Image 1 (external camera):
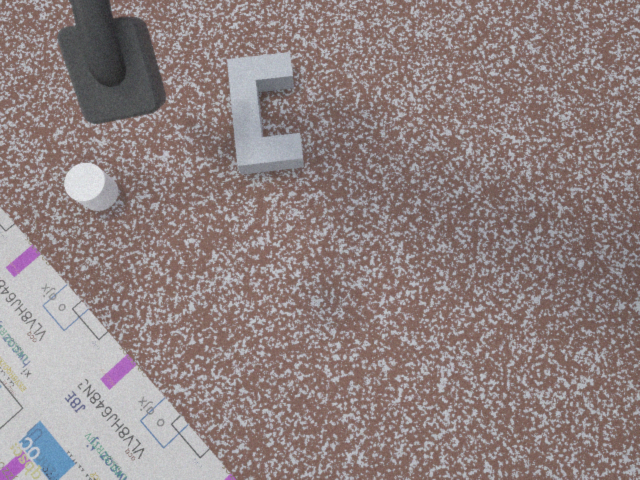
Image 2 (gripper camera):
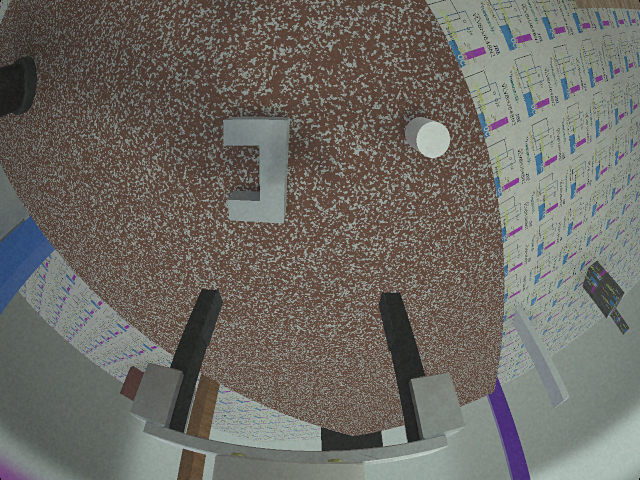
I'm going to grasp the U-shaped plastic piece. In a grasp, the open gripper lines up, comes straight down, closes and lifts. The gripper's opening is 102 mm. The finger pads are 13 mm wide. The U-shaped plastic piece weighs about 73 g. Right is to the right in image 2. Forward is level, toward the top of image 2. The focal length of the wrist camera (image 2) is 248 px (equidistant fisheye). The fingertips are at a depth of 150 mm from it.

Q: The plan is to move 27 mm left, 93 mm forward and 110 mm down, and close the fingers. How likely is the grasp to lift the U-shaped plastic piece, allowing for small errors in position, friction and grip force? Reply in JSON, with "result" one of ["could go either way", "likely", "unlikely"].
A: {"result": "could go either way"}

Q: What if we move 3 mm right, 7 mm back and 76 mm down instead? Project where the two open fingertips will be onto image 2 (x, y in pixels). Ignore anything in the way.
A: (250, 239) and (365, 240)

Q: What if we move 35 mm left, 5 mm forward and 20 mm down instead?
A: (184, 267) and (325, 271)
